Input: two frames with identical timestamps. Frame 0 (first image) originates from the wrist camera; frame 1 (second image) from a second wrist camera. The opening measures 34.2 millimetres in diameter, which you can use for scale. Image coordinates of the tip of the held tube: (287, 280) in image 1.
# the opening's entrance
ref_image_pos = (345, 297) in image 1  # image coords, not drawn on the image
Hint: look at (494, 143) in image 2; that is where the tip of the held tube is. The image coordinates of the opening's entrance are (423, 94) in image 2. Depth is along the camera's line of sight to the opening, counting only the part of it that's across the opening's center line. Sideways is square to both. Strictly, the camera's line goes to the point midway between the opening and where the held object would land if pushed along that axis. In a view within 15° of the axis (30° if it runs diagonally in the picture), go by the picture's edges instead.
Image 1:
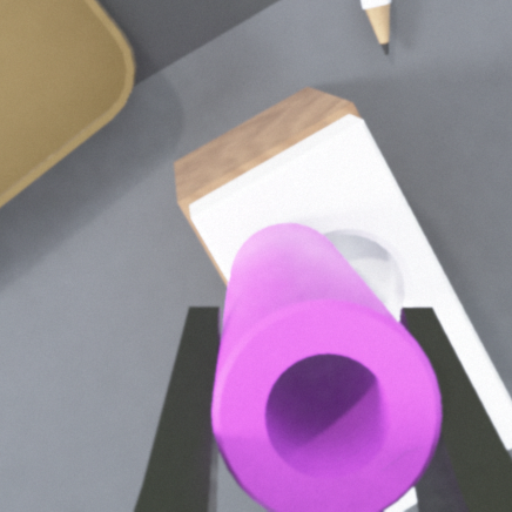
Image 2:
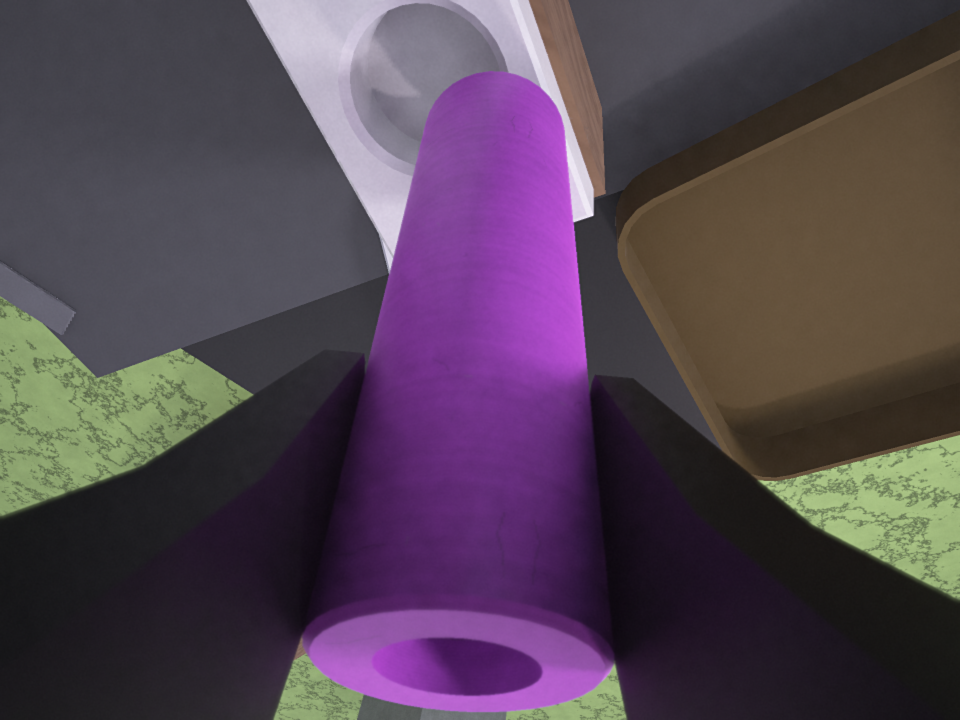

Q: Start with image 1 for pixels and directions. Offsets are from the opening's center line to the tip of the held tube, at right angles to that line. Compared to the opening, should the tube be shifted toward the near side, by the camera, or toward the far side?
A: Toward the far side, 14 mm.
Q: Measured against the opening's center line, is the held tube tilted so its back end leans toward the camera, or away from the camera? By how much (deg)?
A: 9° toward
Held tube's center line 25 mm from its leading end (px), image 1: (292, 298)
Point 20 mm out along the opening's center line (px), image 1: (363, 322)
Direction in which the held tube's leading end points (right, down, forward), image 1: [0.00, -0.02, 1.00]
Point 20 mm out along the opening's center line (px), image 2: (401, 123)
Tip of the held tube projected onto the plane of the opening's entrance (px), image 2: (496, 135)
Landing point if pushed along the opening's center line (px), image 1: (284, 275)
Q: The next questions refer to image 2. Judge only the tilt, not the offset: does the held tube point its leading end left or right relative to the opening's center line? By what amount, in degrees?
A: 8° left
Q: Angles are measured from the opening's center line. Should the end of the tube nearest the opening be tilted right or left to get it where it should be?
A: right
